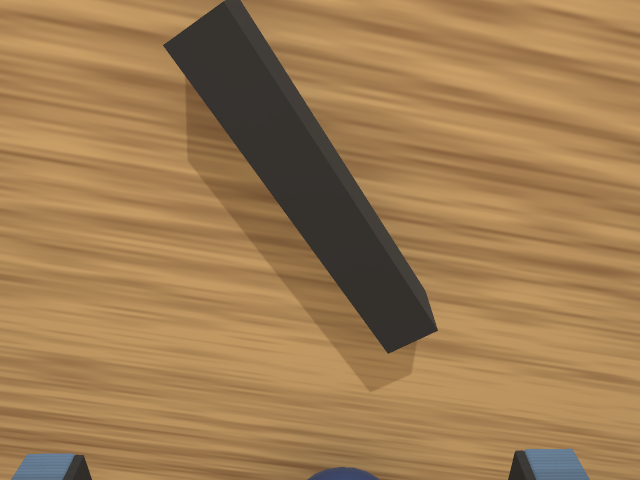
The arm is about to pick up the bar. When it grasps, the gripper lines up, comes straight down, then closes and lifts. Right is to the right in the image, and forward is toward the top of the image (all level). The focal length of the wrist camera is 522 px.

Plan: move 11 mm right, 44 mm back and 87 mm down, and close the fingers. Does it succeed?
No

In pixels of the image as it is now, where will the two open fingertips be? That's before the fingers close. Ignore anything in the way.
(238, 348) and (441, 346)

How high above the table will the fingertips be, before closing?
17 mm
